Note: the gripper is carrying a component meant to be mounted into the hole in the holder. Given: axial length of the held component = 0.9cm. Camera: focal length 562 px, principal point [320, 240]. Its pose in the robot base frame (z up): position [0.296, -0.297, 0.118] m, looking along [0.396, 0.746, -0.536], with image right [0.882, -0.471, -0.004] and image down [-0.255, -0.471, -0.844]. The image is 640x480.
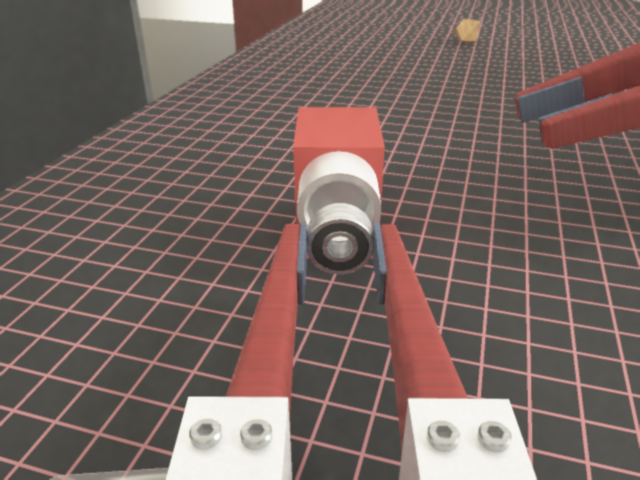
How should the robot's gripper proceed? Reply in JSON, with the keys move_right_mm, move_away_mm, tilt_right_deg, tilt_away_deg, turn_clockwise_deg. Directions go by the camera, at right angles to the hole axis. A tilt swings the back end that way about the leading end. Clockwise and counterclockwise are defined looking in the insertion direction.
{"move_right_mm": 0.0, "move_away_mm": 0.0, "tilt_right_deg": 0, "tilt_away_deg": 0, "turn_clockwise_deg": 0}
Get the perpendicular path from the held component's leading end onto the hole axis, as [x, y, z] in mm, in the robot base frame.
[0.0, 0.0, 0.0]
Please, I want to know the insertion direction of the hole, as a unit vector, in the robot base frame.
[0.48, 0.88, 0.00]
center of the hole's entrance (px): [339, 211]
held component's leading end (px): [339, 231]
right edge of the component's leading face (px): [372, 230]
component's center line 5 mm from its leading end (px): [339, 240]
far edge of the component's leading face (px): [340, 258]
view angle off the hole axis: 29°
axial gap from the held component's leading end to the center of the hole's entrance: 13 mm
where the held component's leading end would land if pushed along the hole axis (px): [339, 211]
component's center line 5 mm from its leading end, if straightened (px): [339, 240]
